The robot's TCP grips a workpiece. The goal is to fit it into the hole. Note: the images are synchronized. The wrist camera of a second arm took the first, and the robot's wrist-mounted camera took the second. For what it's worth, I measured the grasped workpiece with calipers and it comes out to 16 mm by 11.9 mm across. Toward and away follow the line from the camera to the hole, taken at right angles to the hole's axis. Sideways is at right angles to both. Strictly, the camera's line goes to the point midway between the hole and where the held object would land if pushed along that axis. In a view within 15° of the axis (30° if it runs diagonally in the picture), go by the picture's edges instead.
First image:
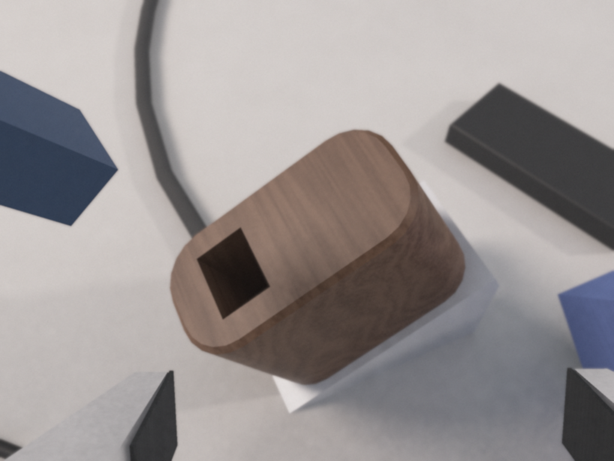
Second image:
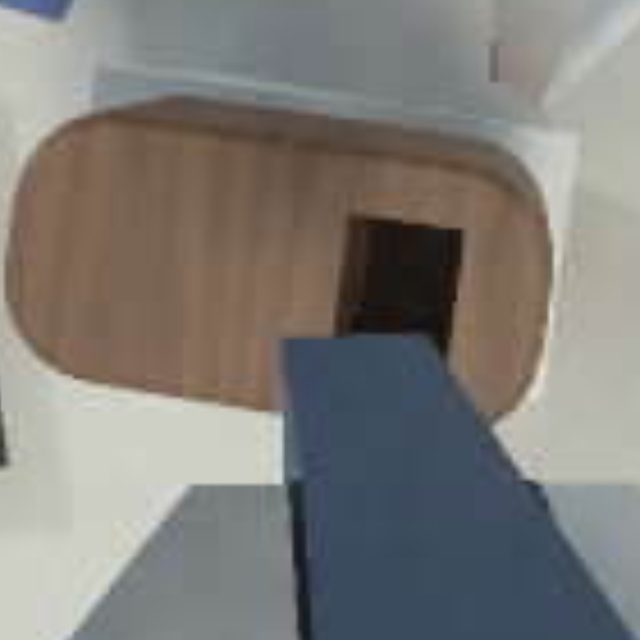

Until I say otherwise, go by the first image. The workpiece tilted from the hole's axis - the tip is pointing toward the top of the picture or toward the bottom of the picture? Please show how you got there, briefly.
Tip at (75,166)
10 mm back along its center line: (20,144)
If it were straight, that would be at (26,136)
The difference has a component of 9.7 px toward the bottom of the picture
At about 6.93 px/mm, that's 9.7 / 6.93 = 1.4 mm
Its tail end leans asin(1.4 / 10) = 8° that way, so its tip points toward the top of the picture
So: Up
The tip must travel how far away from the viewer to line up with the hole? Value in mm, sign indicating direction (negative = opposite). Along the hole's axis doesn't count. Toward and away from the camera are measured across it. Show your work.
Tip at (75,166), hole at (231,272)
Gap along the axis ≈ 44.9 mm
Pushed straight in, it lands at (224,255)
Its miss has a component of 15.4 px away from the viewer
Scale that way ≈ 3.75 px/mm
Offset = 15.4 / 3.75 = 4.1 mm
So: -4.1
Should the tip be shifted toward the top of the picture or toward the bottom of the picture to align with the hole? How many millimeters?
Down, 2.3 mm
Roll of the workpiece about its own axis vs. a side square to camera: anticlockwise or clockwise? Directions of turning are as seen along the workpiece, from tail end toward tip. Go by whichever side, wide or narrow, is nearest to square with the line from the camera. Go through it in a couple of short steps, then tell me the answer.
Across its tip, its midline runs from (53,193) to (98,138)
Square to the camera, that would run from (61,201) to (90,131)
So it's rolled about 26° clockwise
So: Clockwise
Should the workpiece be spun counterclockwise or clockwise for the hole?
Clockwise
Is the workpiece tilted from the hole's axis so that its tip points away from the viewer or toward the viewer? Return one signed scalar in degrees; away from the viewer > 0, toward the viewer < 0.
-2
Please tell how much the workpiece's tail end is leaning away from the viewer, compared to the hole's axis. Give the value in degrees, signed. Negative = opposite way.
2
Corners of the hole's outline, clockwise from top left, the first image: (196,259), (240,227), (270,286), (222,319)
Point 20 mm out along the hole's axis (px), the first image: (177,241)
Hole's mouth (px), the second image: (396,298)
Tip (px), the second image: (355,431)
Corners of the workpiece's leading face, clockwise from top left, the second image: (281,335), (426,334), (428,528), (283,528)
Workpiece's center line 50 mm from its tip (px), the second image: (406,598)
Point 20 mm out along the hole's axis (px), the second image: (383,328)
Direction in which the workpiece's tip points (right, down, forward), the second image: [0.01, 0.00, 1.00]
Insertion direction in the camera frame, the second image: [0.15, -0.02, 0.99]
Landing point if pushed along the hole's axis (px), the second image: (390,342)
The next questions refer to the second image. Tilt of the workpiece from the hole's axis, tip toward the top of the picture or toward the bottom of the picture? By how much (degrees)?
Down, 1 deg
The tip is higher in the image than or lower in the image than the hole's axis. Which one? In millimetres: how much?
Lower, 4.7 mm
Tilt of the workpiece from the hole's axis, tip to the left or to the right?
Left
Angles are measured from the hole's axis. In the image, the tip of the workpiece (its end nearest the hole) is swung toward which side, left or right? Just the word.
left
